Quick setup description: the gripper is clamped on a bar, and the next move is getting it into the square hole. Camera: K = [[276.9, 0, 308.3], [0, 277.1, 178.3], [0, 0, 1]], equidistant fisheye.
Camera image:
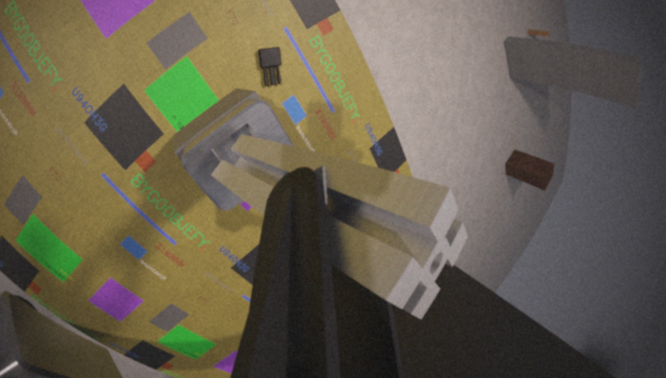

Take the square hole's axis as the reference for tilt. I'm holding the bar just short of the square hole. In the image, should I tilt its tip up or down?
Up
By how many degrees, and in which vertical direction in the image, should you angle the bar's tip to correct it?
5° up
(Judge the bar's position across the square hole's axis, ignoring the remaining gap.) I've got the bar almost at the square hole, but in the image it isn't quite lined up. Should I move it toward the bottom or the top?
top
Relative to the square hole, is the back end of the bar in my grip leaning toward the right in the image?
Yes
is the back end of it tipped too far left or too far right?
right
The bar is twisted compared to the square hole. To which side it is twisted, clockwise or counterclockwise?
Counterclockwise
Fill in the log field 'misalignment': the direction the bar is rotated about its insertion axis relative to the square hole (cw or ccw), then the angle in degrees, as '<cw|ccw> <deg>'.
ccw 13
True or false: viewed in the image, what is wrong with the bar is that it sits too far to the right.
False
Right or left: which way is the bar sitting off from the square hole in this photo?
left
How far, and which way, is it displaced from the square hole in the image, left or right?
5 mm left
